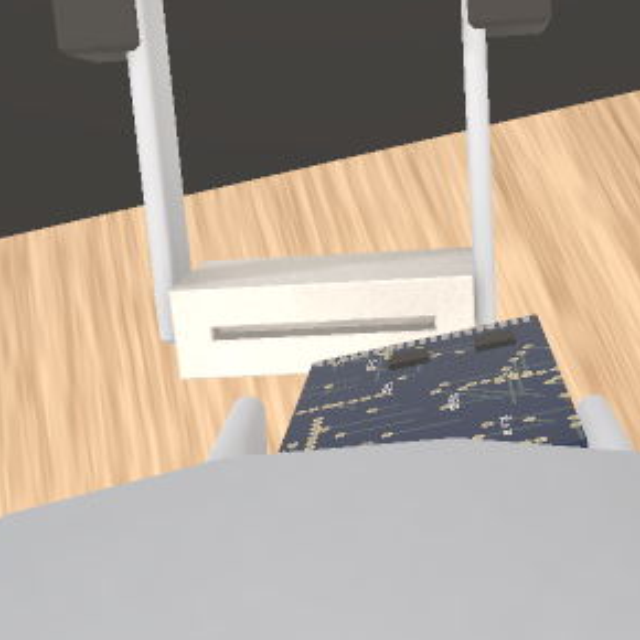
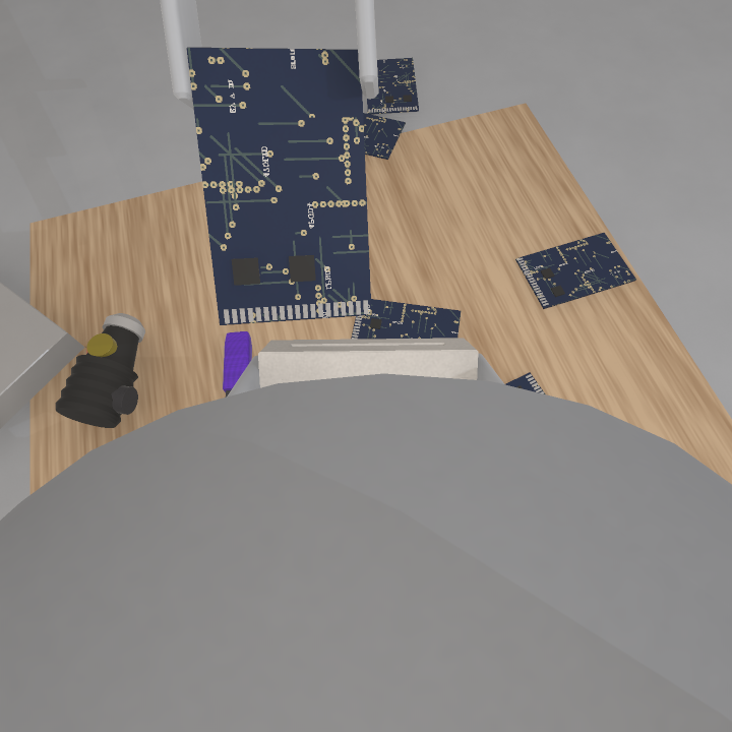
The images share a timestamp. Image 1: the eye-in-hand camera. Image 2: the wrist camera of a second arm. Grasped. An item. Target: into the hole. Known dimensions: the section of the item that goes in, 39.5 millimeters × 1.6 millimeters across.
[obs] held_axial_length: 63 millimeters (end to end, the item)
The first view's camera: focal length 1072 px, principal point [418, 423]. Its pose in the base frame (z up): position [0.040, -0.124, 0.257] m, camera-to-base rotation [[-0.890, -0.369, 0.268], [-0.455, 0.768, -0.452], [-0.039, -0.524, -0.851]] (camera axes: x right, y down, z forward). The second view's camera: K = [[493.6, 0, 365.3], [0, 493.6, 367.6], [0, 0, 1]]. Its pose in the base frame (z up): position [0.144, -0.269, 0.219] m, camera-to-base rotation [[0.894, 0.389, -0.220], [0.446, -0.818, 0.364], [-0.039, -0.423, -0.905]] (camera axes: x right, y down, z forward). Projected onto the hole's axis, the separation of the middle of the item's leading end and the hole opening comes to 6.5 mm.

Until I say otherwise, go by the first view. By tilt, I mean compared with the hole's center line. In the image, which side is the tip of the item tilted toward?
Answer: Left
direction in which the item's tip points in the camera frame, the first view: [0.01, -0.33, 0.95]
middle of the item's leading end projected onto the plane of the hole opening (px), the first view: [426, 332]
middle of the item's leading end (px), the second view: [297, 319]
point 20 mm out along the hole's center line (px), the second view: [367, 267]
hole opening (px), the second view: [367, 344]
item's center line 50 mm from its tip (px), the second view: [280, 111]
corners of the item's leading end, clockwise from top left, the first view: [313, 361], [535, 313], [537, 322], [316, 370]
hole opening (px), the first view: [322, 329]
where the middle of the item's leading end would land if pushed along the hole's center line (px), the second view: [298, 344]

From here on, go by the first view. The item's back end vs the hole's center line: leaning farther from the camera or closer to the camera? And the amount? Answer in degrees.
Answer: closer, 1°

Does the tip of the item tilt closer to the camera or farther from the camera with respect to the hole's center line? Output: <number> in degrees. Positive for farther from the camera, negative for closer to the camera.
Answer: +1
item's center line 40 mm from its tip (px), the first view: [423, 416]
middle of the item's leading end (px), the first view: [424, 342]

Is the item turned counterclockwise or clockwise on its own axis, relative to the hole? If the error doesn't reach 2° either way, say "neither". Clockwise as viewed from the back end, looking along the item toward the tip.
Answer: counterclockwise

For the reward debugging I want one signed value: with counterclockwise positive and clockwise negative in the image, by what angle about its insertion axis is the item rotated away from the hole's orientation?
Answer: 9°

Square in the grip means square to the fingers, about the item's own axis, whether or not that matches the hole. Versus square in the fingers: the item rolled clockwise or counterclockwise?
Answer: counterclockwise
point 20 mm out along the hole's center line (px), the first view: [306, 360]

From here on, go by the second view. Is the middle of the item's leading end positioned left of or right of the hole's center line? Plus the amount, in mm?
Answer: left, 18.3 mm

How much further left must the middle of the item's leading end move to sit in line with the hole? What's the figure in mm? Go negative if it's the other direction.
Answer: -18.3
